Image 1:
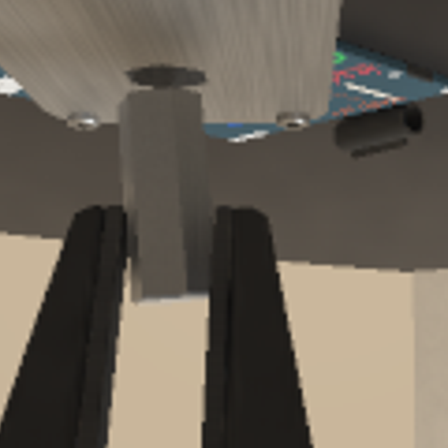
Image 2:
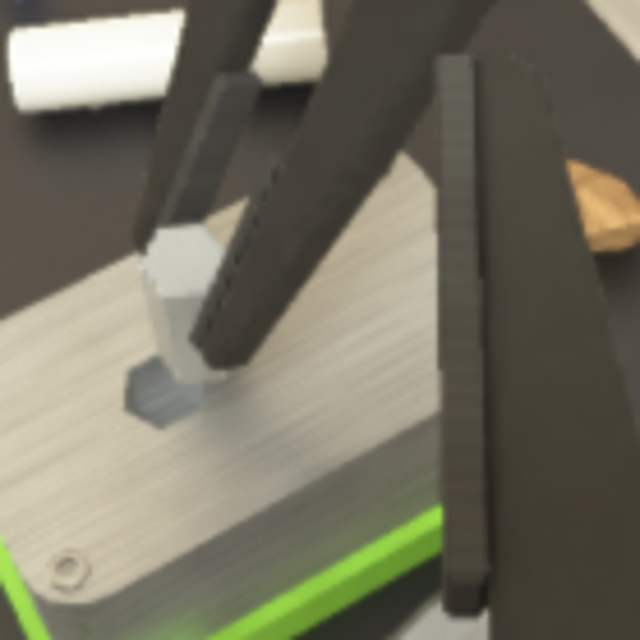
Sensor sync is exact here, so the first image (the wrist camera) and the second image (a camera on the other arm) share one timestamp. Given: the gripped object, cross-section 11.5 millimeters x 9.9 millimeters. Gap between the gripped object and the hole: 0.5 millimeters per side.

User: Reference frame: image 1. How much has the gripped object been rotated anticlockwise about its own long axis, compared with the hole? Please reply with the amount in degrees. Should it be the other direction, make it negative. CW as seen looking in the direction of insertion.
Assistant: -23
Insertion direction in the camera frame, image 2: [0.05, 0.67, 0.74]
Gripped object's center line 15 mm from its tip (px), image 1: (167, 210)
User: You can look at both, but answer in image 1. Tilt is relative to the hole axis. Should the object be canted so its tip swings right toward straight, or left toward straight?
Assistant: Right
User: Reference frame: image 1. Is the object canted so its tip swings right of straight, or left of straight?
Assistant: Left
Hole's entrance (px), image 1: (166, 77)
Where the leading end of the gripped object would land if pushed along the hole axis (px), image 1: (160, 64)
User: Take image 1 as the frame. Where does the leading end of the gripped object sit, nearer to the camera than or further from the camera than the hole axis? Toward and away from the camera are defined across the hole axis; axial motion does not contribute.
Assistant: Nearer
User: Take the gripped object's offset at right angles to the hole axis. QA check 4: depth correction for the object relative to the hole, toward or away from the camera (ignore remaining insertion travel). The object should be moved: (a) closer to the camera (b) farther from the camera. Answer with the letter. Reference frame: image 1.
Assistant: b
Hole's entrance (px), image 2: (164, 389)
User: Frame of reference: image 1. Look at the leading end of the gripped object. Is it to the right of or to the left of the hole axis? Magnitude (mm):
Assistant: Left, 1.0 mm
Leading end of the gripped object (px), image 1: (158, 97)
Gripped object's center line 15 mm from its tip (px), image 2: (191, 300)
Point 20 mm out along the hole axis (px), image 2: (142, 312)
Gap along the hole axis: 4.6 mm
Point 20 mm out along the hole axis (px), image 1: (162, 220)
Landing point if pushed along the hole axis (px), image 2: (204, 367)
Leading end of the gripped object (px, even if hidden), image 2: (200, 350)
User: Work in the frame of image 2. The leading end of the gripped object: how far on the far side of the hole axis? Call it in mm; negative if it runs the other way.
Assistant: +1.5
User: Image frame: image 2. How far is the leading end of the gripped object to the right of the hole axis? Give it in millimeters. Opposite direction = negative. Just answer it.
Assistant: +6.1
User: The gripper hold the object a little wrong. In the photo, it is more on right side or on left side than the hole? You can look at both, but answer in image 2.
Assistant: Right side
